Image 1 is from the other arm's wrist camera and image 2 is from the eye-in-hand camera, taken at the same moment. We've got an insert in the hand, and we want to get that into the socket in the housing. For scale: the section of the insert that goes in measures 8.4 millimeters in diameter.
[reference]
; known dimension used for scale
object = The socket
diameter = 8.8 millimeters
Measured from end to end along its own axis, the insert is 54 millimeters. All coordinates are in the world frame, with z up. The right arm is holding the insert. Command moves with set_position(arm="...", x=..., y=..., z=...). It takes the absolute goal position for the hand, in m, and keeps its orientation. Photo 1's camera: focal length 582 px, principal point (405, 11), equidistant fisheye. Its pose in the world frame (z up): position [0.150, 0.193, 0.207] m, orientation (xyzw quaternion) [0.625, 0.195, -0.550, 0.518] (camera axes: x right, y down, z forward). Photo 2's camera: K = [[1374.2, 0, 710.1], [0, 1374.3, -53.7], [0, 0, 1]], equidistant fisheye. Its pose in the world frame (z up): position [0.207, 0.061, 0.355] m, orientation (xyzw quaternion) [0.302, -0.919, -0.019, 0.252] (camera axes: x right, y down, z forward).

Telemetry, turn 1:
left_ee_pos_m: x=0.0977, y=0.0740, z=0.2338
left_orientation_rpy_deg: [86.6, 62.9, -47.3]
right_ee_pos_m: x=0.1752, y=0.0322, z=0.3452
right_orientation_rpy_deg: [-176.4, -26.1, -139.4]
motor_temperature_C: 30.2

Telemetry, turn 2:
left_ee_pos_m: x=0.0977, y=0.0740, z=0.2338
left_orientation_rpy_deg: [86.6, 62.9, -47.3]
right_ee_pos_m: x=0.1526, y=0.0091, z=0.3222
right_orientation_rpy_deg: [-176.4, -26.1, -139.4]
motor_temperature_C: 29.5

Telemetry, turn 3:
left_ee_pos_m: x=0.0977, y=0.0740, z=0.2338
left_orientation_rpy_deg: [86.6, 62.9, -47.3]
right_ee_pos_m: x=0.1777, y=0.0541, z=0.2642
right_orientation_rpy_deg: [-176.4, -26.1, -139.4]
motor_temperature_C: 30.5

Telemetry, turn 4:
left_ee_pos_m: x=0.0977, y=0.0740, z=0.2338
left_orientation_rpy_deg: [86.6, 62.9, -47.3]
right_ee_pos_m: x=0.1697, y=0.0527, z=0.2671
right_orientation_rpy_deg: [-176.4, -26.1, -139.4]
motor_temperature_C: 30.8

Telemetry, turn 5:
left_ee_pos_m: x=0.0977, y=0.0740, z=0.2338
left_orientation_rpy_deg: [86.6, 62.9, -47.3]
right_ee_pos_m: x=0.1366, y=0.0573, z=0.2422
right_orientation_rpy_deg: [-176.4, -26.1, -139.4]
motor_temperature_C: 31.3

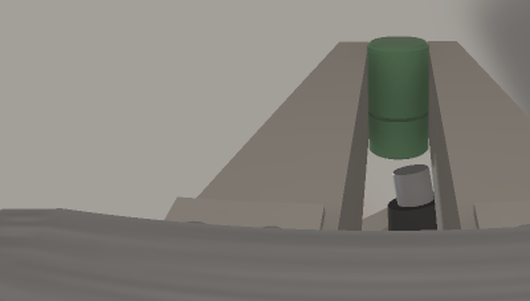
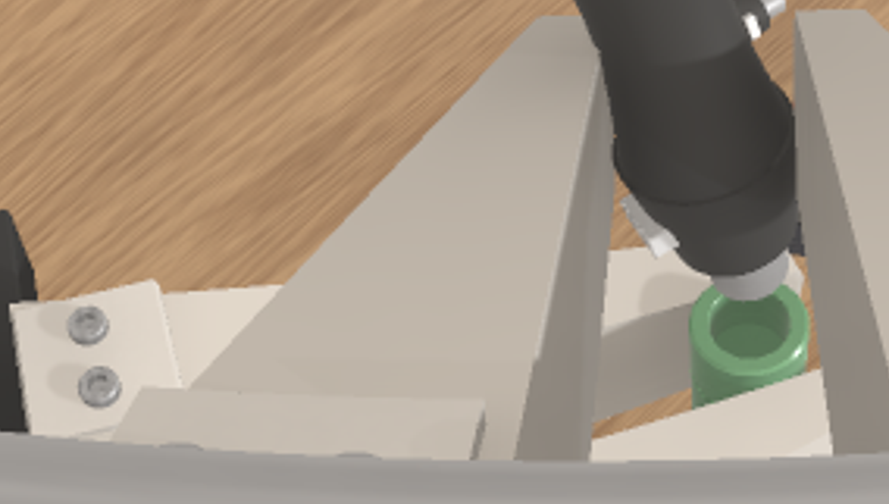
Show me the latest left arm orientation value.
[86.6, 62.9, -47.3]
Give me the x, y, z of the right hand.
x=0.1366, y=0.0573, z=0.2422
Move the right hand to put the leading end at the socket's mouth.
set_position(arm="right", x=0.1325, y=0.0622, z=0.2418)
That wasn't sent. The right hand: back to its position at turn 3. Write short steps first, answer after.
Now at x=0.1366, y=0.0573, z=0.2422
Move by x=0.0411, y=-0.0032, z=0.0220
x: 0.1366 + 0.0411 = 0.1777
y: 0.0573 - 0.0032 = 0.0541
z: 0.2422 + 0.0220 = 0.2642
So: set_position(arm="right", x=0.1777, y=0.0541, z=0.2642)
